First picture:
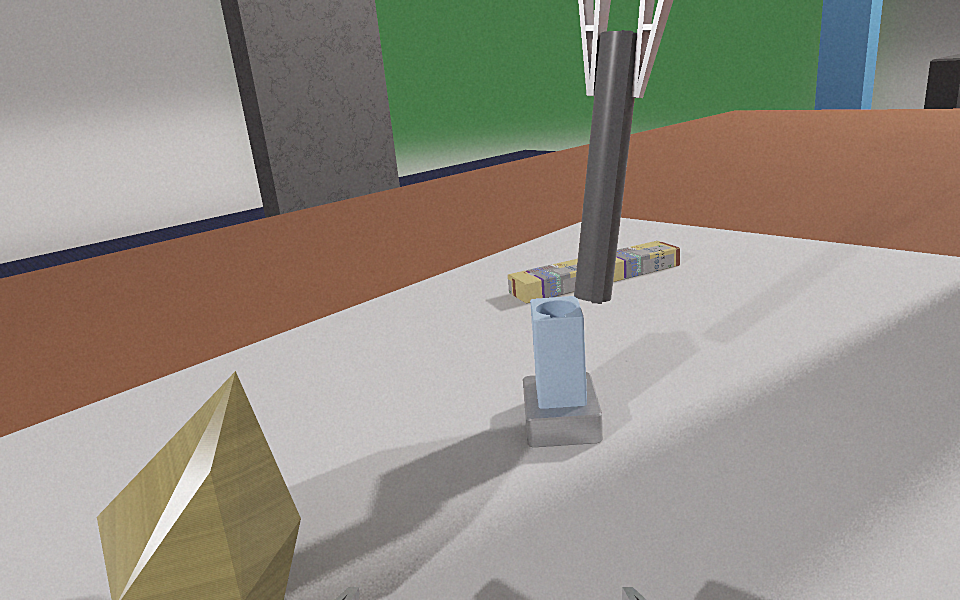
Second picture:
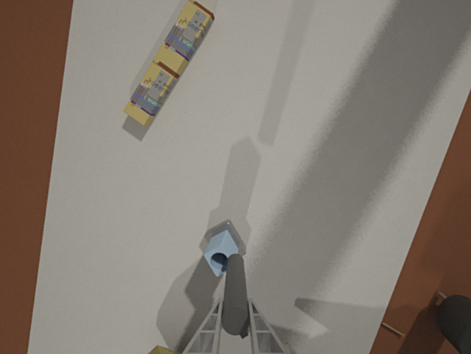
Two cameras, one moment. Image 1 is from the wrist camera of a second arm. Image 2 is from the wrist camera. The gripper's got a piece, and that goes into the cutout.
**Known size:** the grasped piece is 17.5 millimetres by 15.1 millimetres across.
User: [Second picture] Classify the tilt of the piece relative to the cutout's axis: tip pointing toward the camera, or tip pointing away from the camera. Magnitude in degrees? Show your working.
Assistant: If it were straight, the piece would be seen about 27° from end-on
It's seen about 17° from end-on
Its tail end leans 27 - 17 = 10° toward the camera, so its tip points away from the camera
So: away, 10°
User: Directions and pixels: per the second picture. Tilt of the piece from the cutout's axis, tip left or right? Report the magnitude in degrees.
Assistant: left, 3°
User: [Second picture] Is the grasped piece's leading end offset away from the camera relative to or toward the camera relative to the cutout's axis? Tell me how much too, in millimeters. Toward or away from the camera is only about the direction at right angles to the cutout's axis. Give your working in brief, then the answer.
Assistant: The second picture: tip at (235, 261), cutout at (219, 261)
The first picture: tip at (592, 297), cutout at (555, 307)
Let g be the gap along the axis, d the offset away from the second picture's camera, and s the offset to the right in the second picture
s ≈ 14.5 mm
In the second picture it looks -3.8 mm out along the axis: 0.46 g + 0.89 d - 0.05 s = -3.8
In the first picture it looks 3.4 mm out along the axis: 0.93 g - 0.28 d - 0.23 s = 3.4
Solving: g = 5.4 mm, d = -6.2 mm
So: toward, 6.2 mm
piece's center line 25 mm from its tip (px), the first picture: (599, 236)
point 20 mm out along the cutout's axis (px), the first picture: (553, 261)
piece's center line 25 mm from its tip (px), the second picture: (235, 271)
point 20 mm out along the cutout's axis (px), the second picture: (215, 272)
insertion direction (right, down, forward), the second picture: [0.09, -0.15, 0.98]
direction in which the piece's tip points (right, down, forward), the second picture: [0.00, 0.00, 1.00]
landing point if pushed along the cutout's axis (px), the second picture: (235, 259)
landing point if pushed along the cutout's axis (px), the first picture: (592, 309)
